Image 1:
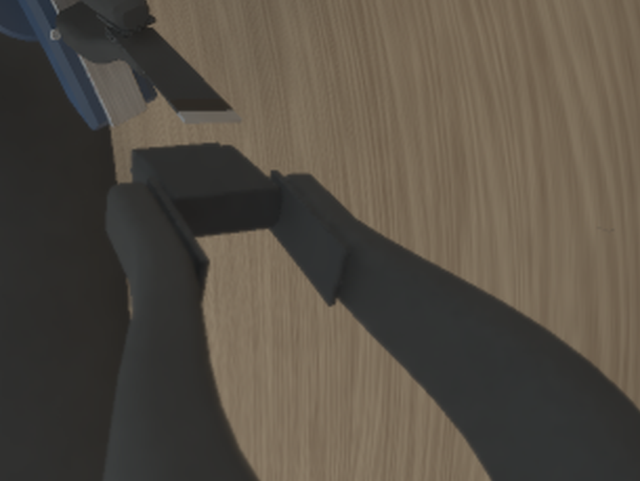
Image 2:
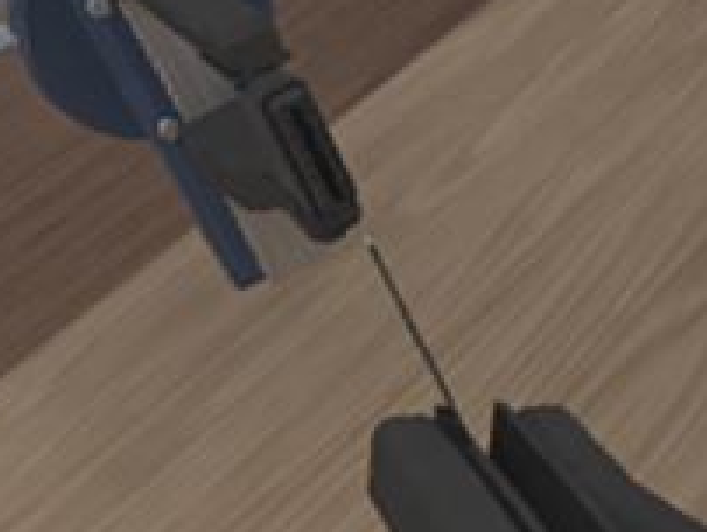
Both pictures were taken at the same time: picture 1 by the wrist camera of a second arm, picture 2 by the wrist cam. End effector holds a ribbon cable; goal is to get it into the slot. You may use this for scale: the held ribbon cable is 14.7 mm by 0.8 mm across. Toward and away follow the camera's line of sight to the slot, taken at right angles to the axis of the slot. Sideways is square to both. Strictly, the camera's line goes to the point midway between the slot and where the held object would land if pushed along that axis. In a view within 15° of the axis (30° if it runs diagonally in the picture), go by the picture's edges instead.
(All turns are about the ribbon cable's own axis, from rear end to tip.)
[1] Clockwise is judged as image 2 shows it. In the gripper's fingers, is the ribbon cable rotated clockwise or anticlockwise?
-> anticlockwise
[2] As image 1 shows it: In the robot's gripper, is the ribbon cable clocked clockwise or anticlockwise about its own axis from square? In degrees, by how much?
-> clockwise, 28°
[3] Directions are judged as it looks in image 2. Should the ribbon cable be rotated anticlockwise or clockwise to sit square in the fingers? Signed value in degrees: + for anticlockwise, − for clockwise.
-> -28
